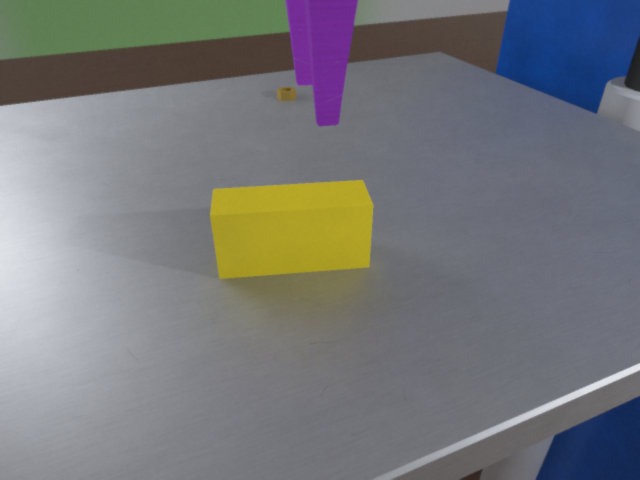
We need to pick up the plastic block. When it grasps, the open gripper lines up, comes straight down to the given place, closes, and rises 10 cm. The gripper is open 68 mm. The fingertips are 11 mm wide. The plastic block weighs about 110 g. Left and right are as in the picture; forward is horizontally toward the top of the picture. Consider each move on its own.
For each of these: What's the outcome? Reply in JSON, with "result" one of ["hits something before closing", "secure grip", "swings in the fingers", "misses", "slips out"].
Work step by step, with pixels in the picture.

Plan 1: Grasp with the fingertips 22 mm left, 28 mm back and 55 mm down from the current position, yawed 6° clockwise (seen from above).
Open fingertips: [279, 181] and [280, 238]
Their height above the table: 34 mm
Way in: clear.
The fingers overlap it by 11 mm from their tips.
Width at the pads: 30 mm
Once gripped, the pads press on it head-on.
Weight: about 110 g
Center of mass: [292, 228], 7 mm horizontally from the middle of where it's gripped
The pads can hold that.
Answer: {"result": "secure grip"}

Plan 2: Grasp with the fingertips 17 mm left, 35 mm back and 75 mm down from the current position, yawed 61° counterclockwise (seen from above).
Open fingertips: [238, 230] and [340, 250]
Their height above the table: 14 mm
Way in: a finger hits the plastic block at [230, 192].
Answer: {"result": "hits something before closing"}
